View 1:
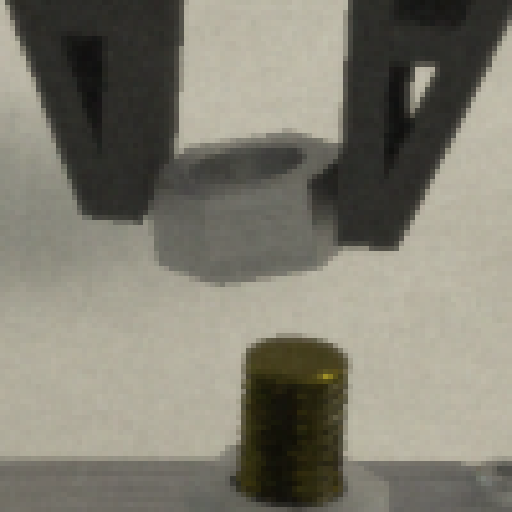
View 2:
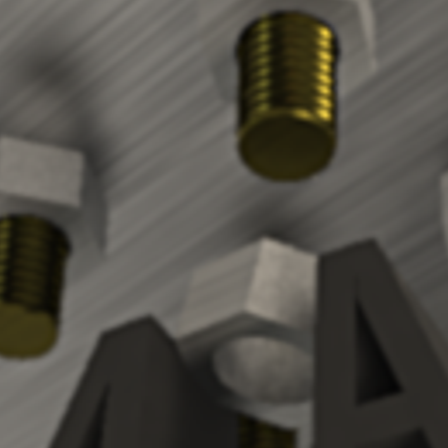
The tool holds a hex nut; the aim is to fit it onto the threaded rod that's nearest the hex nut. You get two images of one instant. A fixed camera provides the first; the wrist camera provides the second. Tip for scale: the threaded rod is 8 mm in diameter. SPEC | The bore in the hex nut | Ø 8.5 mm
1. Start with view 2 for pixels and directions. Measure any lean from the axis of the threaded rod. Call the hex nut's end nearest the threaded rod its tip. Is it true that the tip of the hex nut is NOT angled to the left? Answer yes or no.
yes
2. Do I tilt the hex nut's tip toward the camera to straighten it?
No.
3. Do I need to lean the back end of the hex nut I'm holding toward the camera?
Yes.
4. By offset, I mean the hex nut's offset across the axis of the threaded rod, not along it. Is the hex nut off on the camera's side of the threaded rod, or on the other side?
the other side
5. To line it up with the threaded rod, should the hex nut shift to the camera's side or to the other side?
the camera's side
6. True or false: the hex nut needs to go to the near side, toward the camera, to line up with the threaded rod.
True
